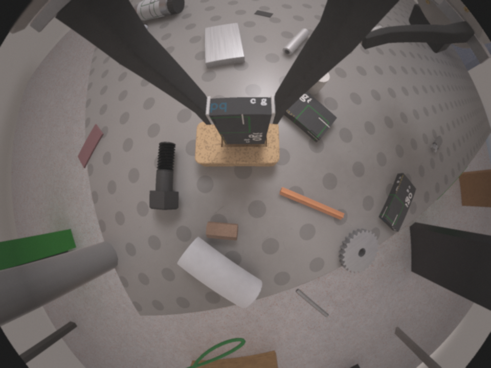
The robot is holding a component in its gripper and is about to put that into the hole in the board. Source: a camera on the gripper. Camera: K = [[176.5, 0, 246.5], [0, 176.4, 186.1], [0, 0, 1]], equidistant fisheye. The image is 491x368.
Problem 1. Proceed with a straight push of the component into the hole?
Yes. It's lined up and straight, so push it straight in.
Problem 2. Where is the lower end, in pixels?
[244, 138]
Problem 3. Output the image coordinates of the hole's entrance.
[243, 137]
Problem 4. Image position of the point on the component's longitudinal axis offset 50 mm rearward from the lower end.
[241, 117]
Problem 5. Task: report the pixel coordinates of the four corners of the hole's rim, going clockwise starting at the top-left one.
[221, 129], [266, 128], [267, 146], [220, 147]
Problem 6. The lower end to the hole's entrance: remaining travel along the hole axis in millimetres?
Unclear from this far: about 0 to 8 mm. A closer look would help.
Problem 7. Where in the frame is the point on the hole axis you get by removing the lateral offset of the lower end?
[243, 137]
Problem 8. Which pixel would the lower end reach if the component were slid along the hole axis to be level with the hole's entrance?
[244, 138]
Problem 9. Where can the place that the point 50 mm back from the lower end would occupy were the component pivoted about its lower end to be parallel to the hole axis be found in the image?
[242, 117]
